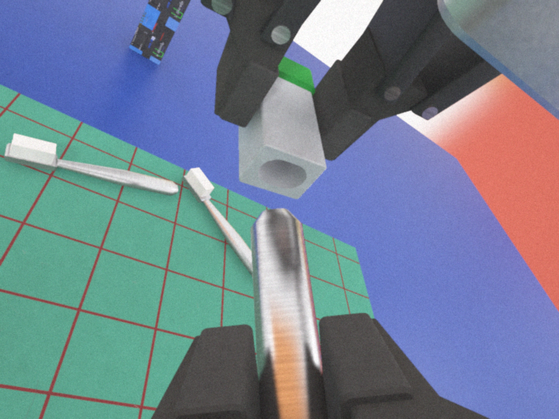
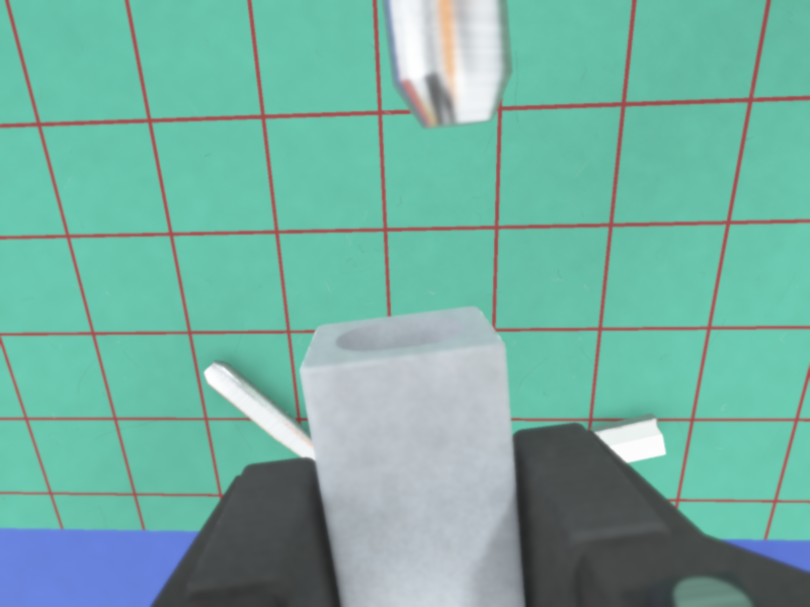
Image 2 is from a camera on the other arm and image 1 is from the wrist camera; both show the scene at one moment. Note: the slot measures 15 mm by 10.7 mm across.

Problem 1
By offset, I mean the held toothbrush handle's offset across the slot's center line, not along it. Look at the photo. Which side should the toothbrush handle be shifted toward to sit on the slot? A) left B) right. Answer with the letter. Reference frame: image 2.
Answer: A

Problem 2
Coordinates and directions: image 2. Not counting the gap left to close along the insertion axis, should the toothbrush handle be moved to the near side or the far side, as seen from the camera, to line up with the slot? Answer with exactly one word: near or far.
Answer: far

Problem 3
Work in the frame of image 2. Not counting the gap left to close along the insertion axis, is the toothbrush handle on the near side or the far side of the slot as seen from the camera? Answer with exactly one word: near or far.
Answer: near

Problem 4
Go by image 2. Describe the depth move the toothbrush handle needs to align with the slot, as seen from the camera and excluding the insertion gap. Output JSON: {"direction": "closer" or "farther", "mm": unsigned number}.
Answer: {"direction": "farther", "mm": 6}
